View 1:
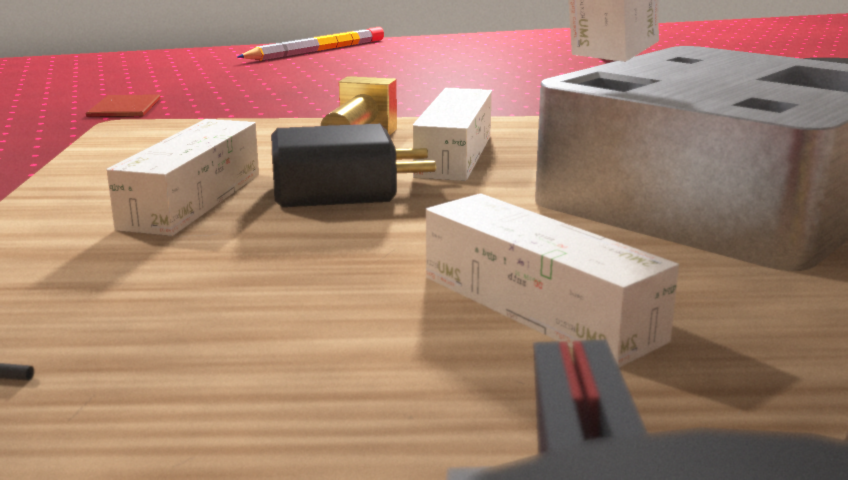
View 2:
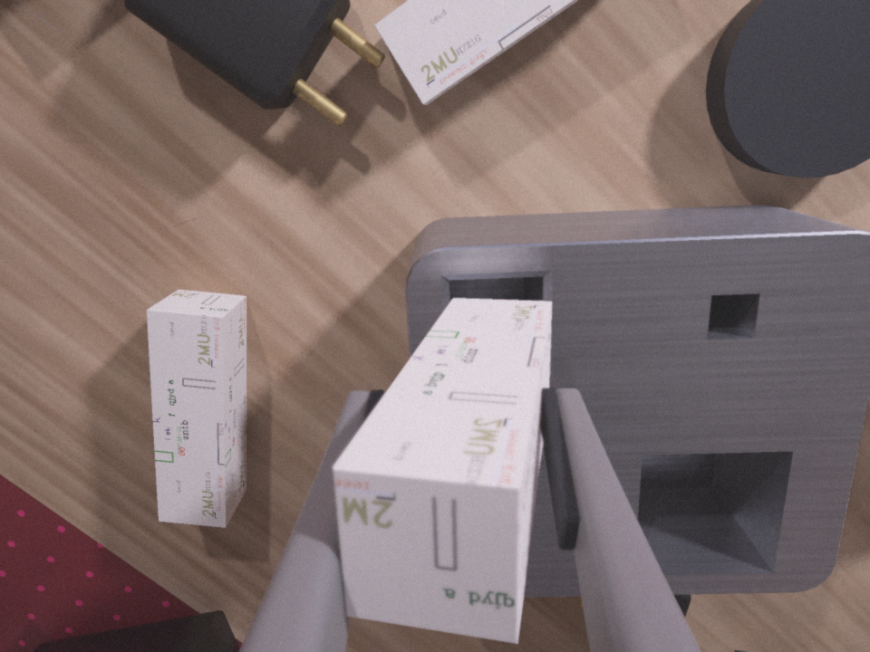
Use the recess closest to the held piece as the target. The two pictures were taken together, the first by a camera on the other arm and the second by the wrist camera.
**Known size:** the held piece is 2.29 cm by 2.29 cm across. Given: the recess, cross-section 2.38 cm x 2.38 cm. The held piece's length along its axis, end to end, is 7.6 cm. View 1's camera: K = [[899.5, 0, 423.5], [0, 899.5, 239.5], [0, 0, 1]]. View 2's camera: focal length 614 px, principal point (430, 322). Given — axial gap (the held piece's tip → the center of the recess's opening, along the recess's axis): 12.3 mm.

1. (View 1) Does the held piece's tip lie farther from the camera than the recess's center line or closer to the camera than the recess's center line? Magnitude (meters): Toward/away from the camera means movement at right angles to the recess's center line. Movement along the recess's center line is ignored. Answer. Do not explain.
0.0005 m closer

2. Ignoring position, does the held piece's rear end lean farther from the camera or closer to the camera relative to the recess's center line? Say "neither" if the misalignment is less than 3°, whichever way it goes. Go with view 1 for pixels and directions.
Closer

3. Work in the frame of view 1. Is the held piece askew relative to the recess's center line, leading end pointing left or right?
Right

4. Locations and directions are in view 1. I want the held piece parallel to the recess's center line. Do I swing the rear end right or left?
Right

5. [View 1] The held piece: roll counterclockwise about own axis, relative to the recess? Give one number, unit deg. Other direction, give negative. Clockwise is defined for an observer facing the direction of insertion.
-1
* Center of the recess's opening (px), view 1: (610, 81)
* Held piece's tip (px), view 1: (615, 48)
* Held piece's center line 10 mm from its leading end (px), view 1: (614, 21)
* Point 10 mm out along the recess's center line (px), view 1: (612, 54)
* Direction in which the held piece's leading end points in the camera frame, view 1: [0.14, 0.86, 0.49]
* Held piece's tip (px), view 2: (501, 345)
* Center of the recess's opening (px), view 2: (497, 325)
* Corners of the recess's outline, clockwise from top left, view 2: (449, 282), (544, 278), (543, 366), (452, 369)
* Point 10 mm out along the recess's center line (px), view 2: (500, 338)
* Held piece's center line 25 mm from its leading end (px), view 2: (486, 388)
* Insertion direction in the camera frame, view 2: [0.03, -0.32, 0.95]
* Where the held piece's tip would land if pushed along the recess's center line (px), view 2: (497, 328)
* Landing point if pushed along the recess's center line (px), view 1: (612, 81)
